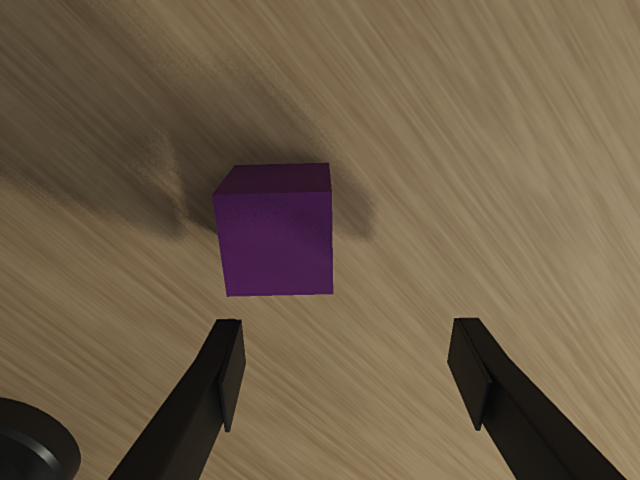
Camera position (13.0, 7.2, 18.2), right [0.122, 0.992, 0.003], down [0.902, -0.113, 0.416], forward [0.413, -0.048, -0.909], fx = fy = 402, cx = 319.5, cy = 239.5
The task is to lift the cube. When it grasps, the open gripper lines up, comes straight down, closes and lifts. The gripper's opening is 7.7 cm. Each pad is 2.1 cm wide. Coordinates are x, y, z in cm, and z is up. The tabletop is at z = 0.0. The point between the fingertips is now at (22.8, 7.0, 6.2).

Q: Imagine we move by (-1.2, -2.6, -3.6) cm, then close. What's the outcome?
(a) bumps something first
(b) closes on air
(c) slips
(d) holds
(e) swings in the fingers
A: d
